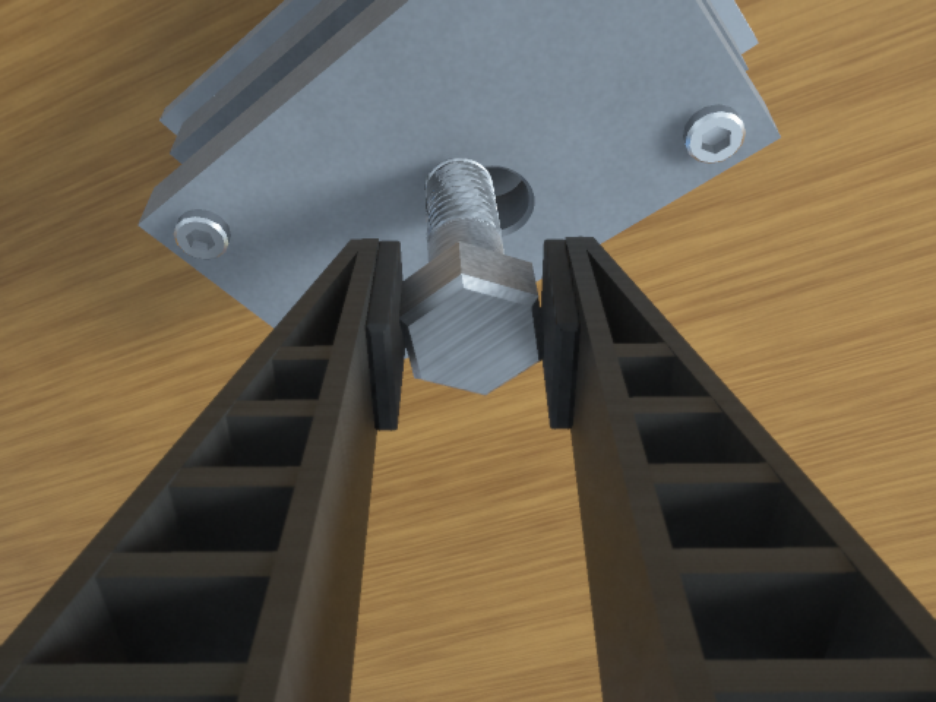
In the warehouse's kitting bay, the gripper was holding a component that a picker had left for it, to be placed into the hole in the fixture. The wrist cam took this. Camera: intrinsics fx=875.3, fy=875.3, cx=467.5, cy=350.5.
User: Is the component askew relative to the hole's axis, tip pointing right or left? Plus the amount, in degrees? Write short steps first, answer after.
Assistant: Tip at [459, 187]
20 mm back along its center line: [469, 289]
If it were straight, that would be at [458, 303]
The difference has a component of 11.8 px right
At about 10.25 px/mm, that's 11.8 / 10.25 = 1.2 mm
Its back end leans asin(1.2 / 20) = 3° that way, so its tip points left
Answer: Left, 3°
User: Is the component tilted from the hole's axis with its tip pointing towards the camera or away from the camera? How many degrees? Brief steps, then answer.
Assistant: If it were straight, the component would be seen about 34° from end-on
It's seen about 29° from end-on
Its back end leans 34 - 29 = 5° towards the camera, so its tip points away from the camera
Answer: Away, 5°
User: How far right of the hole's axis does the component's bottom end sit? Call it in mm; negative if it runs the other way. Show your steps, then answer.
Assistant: Tip at [459, 187], hole at [490, 203]
Gap along the axis ≈ 0.5 mm
Pushed straight in, it lands at [459, 184]
Its miss has a component of 31.4 px left
Scale that way ≈ 8.63 px/mm
Offset = 31.4 / 8.63 = 3.6 mm
Answer: -3.6
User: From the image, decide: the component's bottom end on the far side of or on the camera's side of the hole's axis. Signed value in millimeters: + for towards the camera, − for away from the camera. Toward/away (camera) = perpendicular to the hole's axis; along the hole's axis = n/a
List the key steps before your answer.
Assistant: Tip at [459, 187], hole at [490, 203]
Gap along the axis ≈ 0.5 mm
Pushed straight in, it lands at [459, 184]
Its miss has a component of 19.2 px towards the camera
Scale that way ≈ 7.21 px/mm
Offset = 19.2 / 7.21 = 2.7 mm
Answer: +2.7
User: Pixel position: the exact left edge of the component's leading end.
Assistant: [425, 188]
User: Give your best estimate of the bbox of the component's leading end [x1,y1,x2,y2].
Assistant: [425, 156, 492, 216]
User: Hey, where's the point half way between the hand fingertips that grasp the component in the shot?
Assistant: [472, 289]
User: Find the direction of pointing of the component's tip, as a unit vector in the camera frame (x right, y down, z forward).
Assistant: [-0.06, -0.64, 0.77]
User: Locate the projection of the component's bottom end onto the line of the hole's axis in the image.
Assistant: [490, 205]
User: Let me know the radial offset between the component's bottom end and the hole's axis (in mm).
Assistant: 4.5 mm
